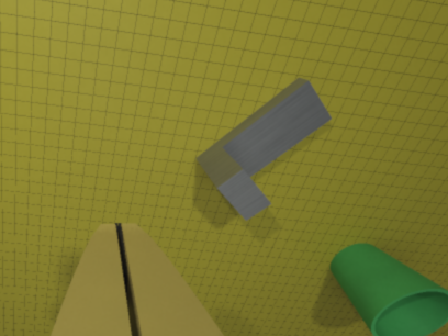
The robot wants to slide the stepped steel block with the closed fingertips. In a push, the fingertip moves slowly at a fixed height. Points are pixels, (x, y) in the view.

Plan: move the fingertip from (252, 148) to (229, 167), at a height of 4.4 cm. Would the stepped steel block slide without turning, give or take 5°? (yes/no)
no
